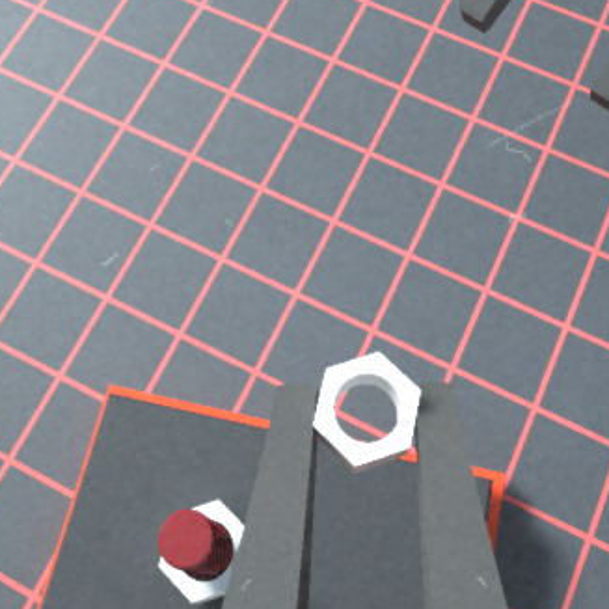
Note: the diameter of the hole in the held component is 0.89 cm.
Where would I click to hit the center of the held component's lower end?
(365, 417)
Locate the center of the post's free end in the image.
(185, 538)
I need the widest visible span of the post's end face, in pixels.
61
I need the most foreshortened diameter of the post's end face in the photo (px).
54
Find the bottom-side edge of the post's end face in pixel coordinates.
(183, 569)
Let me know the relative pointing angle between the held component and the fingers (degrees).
47
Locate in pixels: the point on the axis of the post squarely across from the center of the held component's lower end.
(172, 531)
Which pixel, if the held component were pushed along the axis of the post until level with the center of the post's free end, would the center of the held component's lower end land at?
(366, 431)
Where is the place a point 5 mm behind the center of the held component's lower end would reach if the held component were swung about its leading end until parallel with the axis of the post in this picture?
(365, 410)
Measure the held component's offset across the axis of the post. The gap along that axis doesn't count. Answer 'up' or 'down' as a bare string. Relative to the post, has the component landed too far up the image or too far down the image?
up
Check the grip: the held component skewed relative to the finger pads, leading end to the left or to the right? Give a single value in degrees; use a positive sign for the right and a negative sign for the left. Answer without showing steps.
-3
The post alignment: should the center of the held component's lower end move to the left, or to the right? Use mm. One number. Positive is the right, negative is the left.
-25.3
